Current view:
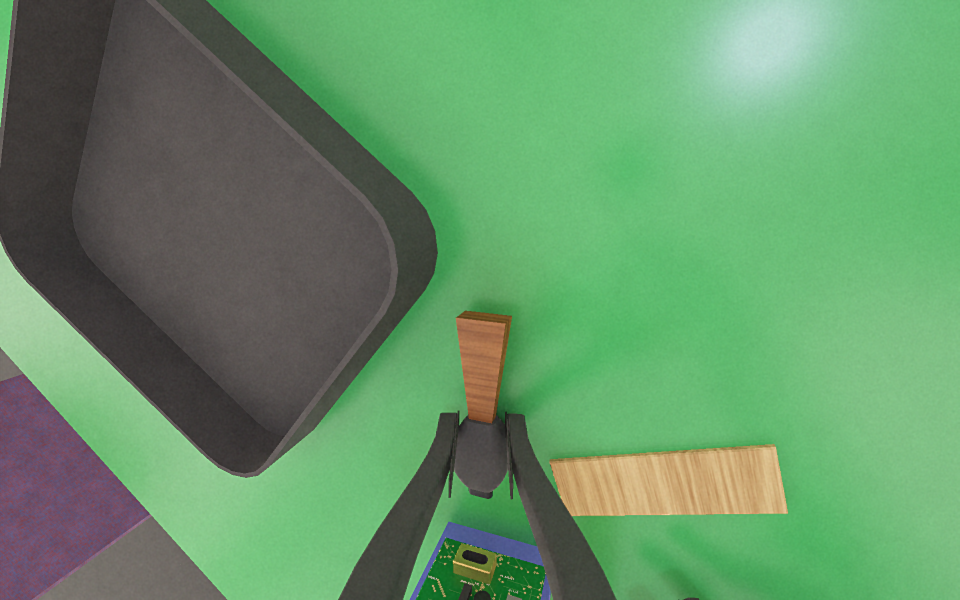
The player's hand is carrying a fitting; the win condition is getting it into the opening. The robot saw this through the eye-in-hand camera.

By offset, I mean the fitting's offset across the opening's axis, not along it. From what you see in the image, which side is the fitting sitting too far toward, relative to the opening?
The right
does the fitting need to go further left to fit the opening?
yes
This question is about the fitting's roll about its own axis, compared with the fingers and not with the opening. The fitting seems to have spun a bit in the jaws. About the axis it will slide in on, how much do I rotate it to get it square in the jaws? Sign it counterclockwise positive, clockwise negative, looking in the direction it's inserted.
18°
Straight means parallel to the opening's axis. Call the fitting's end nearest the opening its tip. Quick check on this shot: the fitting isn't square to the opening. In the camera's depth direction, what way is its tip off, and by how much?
Toward the camera, 2°
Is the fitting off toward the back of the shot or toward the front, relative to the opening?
Toward the back
